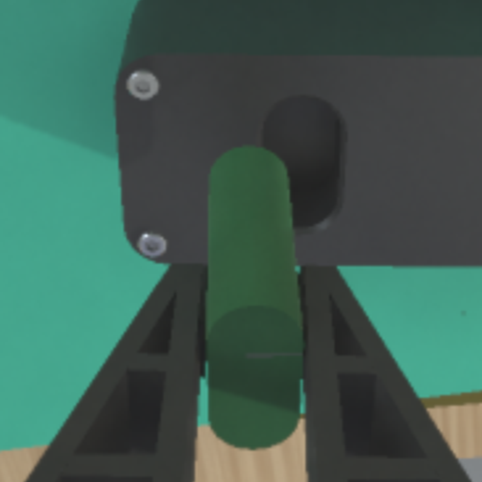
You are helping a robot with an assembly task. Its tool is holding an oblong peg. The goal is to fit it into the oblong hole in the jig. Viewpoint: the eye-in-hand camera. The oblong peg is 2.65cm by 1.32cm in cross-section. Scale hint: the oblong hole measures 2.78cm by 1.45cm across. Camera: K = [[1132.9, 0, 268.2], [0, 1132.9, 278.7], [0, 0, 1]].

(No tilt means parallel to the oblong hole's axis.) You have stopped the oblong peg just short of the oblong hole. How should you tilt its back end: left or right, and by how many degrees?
Left, 2°

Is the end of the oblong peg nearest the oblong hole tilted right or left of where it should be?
left

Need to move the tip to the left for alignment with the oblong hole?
no

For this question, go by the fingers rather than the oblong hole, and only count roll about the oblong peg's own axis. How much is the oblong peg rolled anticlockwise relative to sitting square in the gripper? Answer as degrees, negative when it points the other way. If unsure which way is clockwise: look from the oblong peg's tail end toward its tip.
0

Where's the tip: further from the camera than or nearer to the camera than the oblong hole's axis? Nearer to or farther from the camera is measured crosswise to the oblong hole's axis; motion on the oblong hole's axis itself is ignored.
nearer

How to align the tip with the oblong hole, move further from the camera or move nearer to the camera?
further
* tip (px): (248, 214)
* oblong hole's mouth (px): (300, 168)
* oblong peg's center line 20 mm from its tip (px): (250, 284)

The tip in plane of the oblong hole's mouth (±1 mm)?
no
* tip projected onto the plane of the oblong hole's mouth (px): (249, 156)
